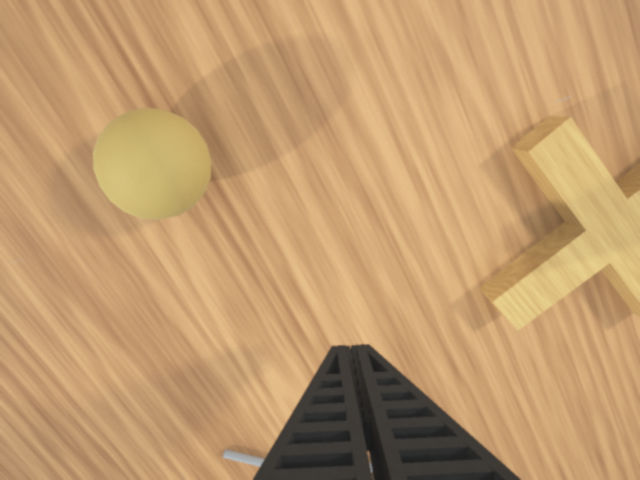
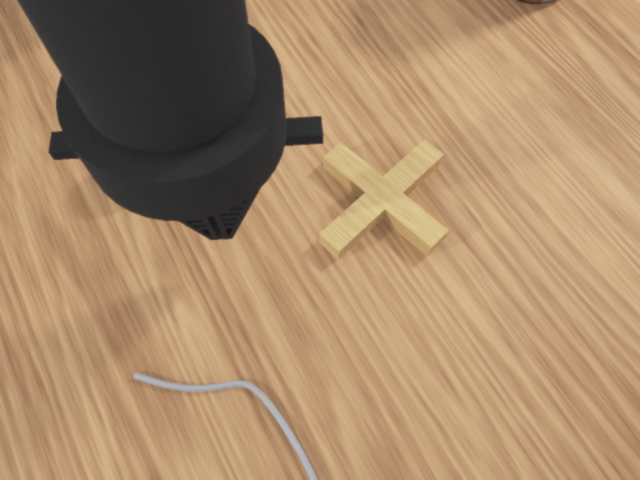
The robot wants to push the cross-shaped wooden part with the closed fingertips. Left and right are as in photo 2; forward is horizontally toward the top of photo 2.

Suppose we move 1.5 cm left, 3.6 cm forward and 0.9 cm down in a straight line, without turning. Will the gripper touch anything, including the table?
No
